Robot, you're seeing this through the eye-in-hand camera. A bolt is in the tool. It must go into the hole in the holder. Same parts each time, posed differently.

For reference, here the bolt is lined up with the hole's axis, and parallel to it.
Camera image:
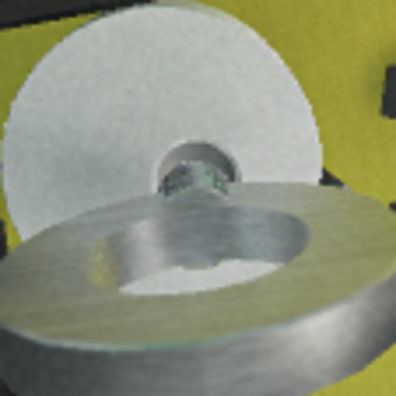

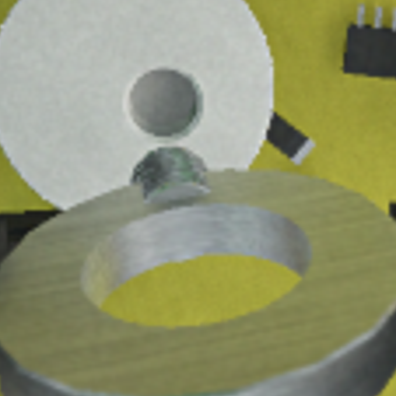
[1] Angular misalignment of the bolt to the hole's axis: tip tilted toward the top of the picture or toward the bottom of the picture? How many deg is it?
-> up, 6°
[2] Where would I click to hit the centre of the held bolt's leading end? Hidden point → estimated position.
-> (169, 181)

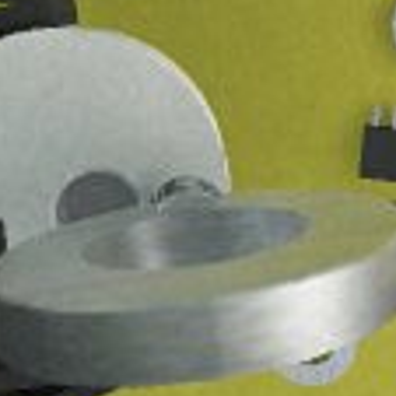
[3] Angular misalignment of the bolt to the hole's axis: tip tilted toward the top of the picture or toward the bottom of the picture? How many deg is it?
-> down, 2°
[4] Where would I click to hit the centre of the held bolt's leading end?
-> (187, 213)

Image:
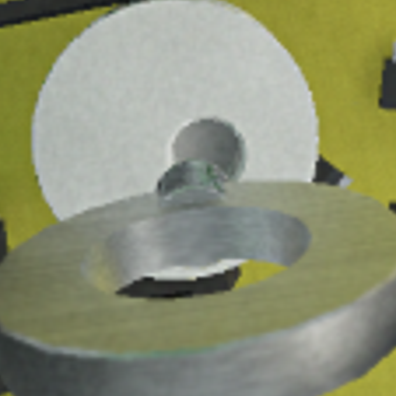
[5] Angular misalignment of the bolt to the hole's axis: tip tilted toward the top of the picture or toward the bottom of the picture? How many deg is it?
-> up, 1°
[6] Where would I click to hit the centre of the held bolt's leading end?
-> (193, 195)
